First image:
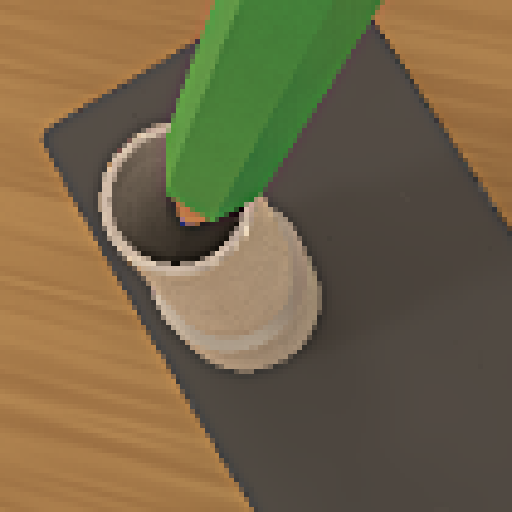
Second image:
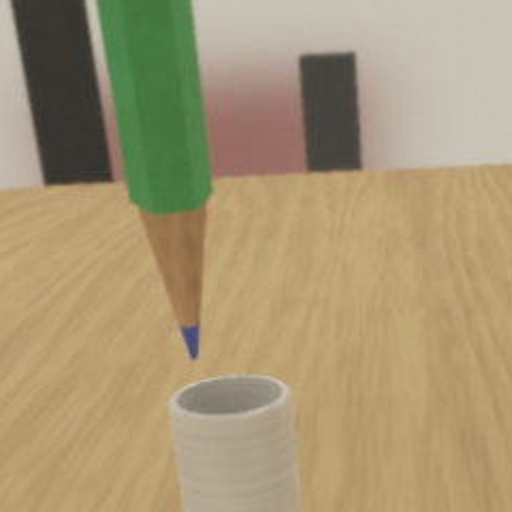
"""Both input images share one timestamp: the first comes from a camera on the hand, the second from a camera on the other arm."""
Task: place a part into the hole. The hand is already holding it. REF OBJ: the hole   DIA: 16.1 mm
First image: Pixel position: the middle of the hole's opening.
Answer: (177, 197)

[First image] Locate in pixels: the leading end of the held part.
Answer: (186, 221)

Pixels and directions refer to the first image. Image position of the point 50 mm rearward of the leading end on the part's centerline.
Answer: (246, 96)

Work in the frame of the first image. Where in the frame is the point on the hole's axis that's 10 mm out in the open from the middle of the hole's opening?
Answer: (162, 176)

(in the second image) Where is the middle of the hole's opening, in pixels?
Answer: (229, 395)

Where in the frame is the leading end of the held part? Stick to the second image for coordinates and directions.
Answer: (194, 357)

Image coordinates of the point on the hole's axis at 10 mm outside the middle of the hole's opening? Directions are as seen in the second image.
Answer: (221, 331)

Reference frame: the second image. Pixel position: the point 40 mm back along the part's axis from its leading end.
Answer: (155, 82)

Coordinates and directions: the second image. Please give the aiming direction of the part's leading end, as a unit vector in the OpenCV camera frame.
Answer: [0.00, 0.76, 0.65]

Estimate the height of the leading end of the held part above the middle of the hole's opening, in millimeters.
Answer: 7.3 mm

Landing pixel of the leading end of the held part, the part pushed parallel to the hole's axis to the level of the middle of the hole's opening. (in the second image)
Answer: (200, 404)

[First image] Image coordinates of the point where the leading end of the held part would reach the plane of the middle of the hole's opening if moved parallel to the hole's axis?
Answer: (196, 235)

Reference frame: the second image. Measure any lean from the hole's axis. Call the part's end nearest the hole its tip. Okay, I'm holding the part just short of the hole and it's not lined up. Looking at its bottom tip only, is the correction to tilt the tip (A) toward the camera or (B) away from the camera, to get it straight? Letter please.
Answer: A

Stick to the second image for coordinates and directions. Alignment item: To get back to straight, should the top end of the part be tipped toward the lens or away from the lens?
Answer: The top end should be tipped 15° away from the lens.

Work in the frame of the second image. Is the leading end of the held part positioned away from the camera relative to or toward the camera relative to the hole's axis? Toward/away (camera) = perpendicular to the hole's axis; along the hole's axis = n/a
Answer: Toward

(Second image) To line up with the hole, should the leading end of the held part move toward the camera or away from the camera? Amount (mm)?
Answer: Away, 2.6 mm

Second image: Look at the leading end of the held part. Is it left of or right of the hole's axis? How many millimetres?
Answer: Left, 4.5 mm

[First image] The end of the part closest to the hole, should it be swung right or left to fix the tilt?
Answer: It should be swung right.
